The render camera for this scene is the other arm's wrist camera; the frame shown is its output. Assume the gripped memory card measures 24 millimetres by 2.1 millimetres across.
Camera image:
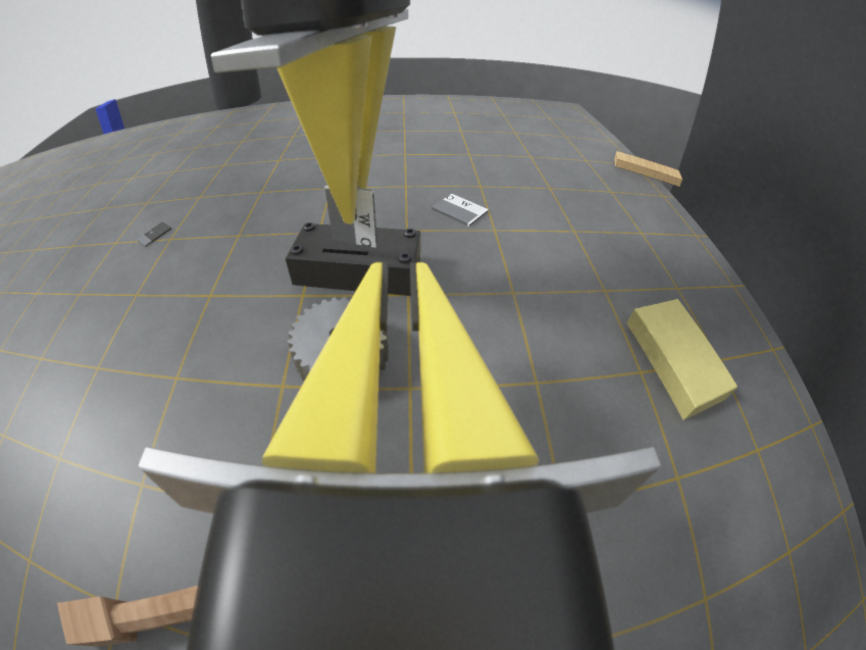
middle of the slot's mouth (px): (345, 251)
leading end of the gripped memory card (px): (354, 242)
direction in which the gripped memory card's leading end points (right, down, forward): [0.02, 0.74, 0.67]
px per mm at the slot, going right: 1.9
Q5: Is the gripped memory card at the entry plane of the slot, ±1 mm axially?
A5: no
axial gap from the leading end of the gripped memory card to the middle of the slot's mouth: 7.9 mm
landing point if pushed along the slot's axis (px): (356, 254)
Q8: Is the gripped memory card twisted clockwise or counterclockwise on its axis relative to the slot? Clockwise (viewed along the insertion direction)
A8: clockwise
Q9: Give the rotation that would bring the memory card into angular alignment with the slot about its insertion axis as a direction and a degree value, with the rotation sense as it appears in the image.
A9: anticlockwise 9.3 deg
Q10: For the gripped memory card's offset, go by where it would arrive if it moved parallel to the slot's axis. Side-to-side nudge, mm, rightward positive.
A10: -5.5 mm
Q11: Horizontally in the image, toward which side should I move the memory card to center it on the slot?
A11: The left.
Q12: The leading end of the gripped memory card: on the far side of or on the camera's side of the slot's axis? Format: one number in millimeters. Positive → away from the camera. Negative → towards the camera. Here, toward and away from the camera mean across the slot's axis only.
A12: -3.4
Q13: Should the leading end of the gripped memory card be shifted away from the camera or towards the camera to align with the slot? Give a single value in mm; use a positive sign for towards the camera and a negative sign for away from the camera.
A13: -3.4
